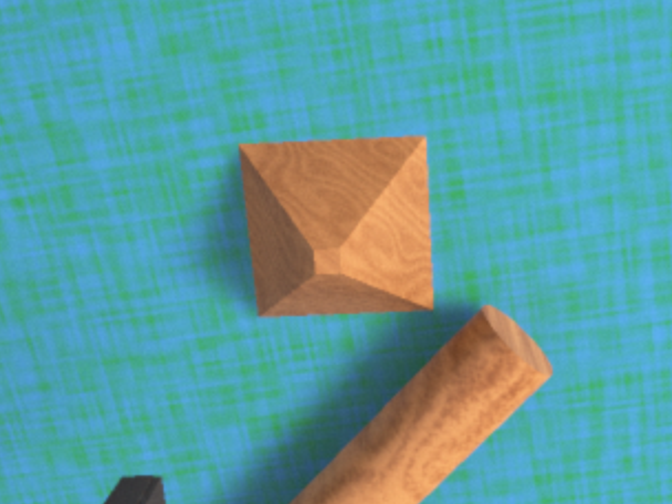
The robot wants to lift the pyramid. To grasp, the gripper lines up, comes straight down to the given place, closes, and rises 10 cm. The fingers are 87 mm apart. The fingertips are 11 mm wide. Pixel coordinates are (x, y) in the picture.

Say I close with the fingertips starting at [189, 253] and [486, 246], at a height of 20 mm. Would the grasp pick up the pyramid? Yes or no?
No
